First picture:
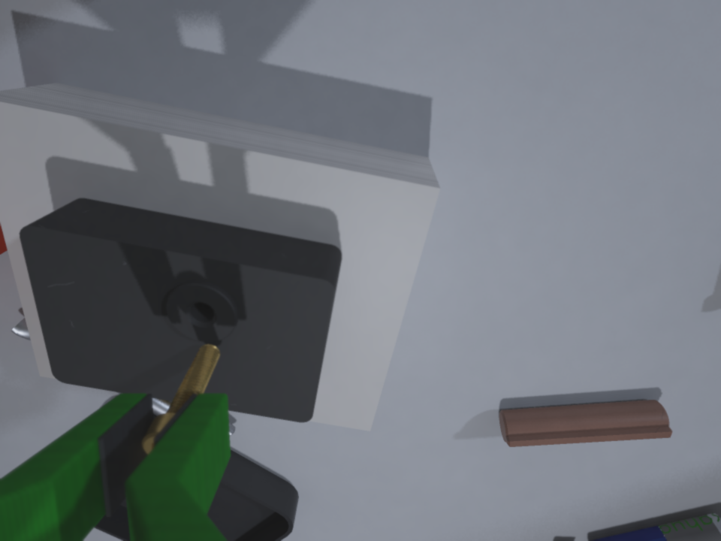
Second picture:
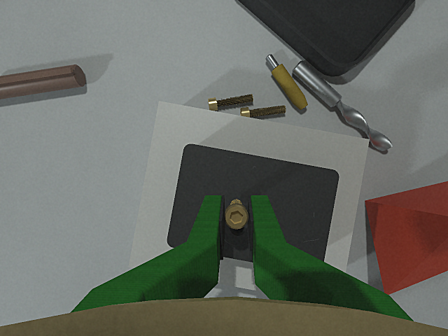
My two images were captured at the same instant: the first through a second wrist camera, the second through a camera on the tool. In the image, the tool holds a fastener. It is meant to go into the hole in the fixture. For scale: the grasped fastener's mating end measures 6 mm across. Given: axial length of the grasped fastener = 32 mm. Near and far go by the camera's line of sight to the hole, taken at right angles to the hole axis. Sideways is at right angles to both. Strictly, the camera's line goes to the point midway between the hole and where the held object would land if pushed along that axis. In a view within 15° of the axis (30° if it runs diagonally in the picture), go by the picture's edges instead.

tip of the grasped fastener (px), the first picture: [209, 351]
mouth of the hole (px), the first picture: [200, 314]
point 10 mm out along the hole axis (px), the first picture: [185, 337]
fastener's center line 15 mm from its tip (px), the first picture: [191, 390]
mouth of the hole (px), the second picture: [238, 227]
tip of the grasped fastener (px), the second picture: [236, 204]
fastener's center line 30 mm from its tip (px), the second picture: [236, 216]
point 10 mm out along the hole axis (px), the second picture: [239, 232]
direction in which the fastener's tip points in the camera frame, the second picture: [0.05, 0.00, 1.00]
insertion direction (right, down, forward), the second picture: [0.00, 0.01, 1.00]
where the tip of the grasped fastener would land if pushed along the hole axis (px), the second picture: [236, 204]
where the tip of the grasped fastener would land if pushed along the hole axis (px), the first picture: [211, 348]

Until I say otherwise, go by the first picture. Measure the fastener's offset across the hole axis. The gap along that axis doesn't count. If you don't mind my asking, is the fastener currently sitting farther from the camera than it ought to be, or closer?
farther

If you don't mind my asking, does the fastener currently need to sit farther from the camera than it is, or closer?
closer

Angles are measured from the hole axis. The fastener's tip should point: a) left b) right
b

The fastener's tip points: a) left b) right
a

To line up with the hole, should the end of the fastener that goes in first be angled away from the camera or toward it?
toward

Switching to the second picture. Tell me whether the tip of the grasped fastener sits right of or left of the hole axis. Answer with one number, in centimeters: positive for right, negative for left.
-0.10

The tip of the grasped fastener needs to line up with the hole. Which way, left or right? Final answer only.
right
